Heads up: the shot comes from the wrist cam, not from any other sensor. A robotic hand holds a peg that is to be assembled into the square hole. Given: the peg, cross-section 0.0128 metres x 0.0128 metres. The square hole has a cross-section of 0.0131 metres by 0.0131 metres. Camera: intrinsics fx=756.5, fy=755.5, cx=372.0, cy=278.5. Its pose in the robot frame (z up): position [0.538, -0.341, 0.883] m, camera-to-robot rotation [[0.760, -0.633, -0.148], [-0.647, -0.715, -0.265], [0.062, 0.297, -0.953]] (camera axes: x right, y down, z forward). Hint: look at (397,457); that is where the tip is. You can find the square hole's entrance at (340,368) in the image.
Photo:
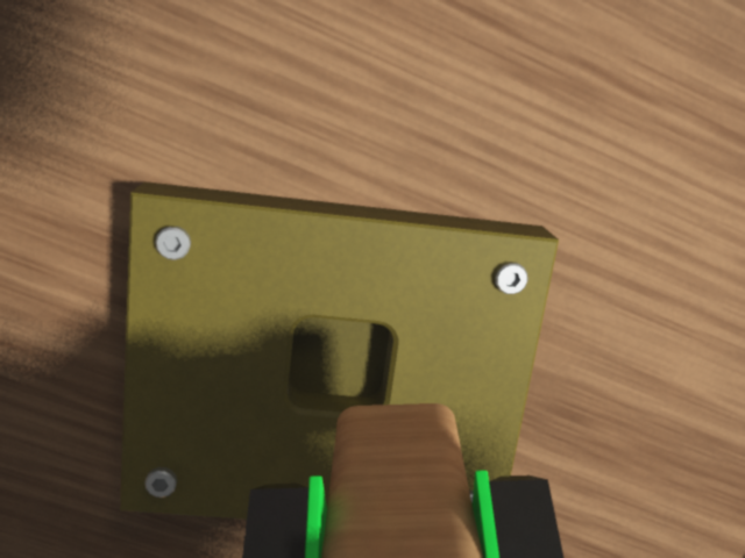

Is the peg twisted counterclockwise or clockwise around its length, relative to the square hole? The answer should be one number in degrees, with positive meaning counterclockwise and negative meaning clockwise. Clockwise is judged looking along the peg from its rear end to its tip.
9.8
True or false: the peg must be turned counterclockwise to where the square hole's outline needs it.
False
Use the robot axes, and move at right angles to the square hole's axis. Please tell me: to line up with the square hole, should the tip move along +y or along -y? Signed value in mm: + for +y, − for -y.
5.6
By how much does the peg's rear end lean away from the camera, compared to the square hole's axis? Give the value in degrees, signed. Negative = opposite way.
-0.8
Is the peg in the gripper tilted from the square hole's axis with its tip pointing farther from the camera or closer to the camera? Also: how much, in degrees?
0.8° farther
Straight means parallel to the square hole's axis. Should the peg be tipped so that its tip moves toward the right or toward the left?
Its tip should move toward the left.
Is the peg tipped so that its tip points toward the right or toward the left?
Its tip points toward the right.
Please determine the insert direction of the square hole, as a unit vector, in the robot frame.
[0.00, 0.00, -1.00]
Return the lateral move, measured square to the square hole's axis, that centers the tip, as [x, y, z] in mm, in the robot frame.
[-2.9, 5.6, 0.0]
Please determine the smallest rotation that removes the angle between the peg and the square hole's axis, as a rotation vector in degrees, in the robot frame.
[3, 3, 0]
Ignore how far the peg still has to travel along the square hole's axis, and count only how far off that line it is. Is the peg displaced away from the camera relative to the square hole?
Yes
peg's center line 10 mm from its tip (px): (399,510)
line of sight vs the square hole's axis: 24.1°
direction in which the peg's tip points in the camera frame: [0.01, -0.29, 0.96]
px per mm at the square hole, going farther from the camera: 7.0
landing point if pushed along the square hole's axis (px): (384,384)
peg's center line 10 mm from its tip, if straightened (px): (407,511)
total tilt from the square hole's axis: 4.2°
